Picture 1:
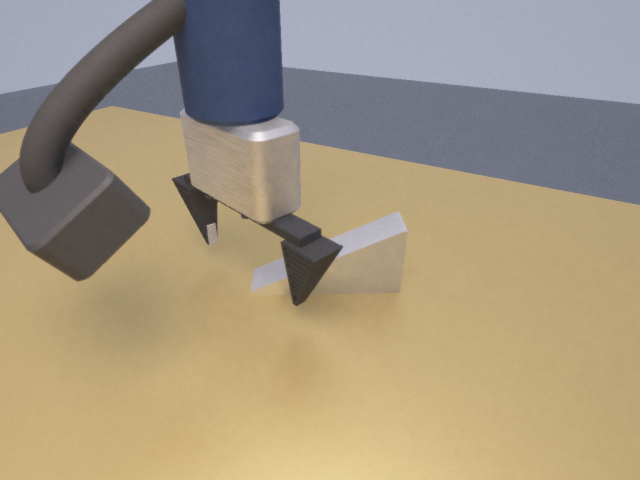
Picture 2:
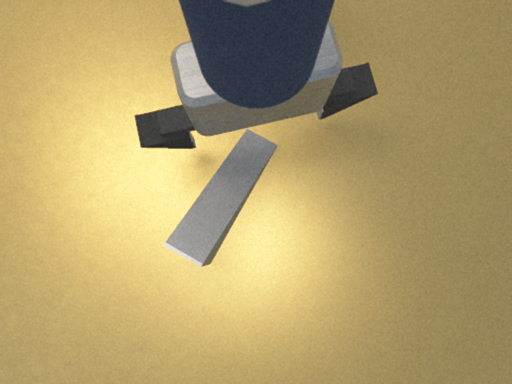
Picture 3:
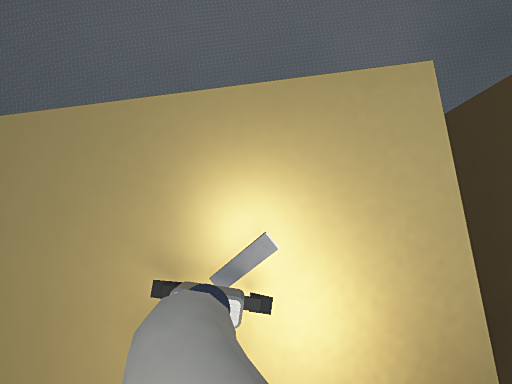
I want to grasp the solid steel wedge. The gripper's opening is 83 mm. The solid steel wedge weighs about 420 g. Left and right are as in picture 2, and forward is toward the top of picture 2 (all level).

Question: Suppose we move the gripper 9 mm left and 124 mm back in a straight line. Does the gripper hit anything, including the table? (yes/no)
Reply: yes
